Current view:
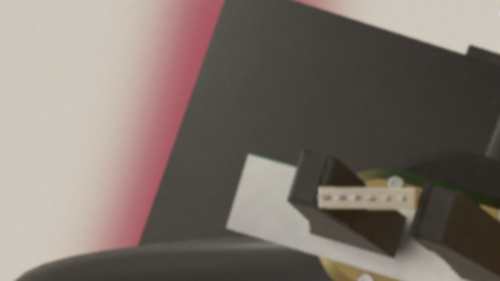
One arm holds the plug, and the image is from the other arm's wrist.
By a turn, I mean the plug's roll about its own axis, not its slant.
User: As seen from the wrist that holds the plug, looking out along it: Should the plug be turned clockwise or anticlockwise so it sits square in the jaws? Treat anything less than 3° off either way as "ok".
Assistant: anticlockwise

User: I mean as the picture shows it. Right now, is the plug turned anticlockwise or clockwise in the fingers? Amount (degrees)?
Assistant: anticlockwise, 15°

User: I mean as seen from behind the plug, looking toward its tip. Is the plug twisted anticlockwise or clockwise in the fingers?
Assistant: clockwise

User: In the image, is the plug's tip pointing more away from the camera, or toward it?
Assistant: toward
